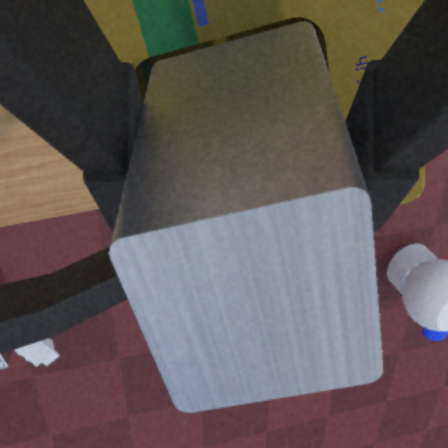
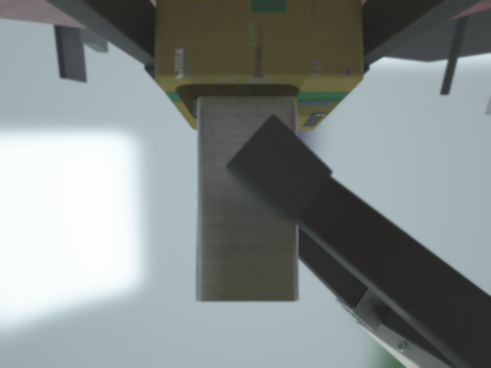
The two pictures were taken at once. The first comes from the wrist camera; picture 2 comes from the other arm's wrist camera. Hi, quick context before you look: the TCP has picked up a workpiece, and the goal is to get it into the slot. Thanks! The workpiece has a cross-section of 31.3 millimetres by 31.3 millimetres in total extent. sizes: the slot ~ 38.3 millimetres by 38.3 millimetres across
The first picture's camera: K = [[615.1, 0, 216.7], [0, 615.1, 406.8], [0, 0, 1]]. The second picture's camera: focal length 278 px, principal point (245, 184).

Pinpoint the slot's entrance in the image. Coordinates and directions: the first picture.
(241, 138)
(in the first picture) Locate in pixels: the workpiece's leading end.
(246, 125)
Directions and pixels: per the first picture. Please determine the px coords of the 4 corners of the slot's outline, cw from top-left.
(122, 65), (322, 9), (343, 201), (179, 237)
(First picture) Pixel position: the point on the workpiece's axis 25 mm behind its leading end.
(250, 185)
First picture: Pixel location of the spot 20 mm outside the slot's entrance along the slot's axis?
(243, 184)
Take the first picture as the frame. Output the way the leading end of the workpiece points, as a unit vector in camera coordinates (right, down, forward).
[0.01, -0.73, 0.69]
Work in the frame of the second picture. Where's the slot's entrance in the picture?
(238, 105)
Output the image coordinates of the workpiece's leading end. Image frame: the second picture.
(246, 112)
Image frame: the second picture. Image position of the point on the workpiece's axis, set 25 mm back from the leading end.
(246, 180)
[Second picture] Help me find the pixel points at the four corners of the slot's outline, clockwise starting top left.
(170, 84), (303, 84), (284, 120), (194, 120)
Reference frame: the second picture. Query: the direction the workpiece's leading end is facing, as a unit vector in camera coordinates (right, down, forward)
[0.00, -1.00, 0.05]
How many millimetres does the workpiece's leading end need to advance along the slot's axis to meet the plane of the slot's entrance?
1.7 mm
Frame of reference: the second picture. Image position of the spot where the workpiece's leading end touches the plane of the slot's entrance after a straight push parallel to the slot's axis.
(246, 107)
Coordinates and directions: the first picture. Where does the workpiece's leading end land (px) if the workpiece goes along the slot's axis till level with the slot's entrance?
(246, 122)
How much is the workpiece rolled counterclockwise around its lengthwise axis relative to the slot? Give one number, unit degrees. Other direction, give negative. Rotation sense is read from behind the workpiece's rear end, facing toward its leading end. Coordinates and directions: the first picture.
0
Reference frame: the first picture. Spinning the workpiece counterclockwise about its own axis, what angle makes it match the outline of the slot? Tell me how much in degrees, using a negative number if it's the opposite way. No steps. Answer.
0
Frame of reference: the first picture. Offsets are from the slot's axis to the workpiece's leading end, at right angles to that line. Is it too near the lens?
Yes
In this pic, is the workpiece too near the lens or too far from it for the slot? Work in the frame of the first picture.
Too near
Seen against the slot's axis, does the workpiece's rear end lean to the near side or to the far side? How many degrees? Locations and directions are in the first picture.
0°
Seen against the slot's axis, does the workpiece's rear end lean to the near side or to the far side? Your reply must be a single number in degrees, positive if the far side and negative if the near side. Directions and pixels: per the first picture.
0
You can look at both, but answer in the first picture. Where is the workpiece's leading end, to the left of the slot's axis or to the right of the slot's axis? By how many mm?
1.2 mm right
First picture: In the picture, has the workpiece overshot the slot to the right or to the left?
It has overshot to the right.
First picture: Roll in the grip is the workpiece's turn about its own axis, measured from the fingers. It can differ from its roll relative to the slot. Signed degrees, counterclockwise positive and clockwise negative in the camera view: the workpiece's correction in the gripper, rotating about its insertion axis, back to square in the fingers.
-13°
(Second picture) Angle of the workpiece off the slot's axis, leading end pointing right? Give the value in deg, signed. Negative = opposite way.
0
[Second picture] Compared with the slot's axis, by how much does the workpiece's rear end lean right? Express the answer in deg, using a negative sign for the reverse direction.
0
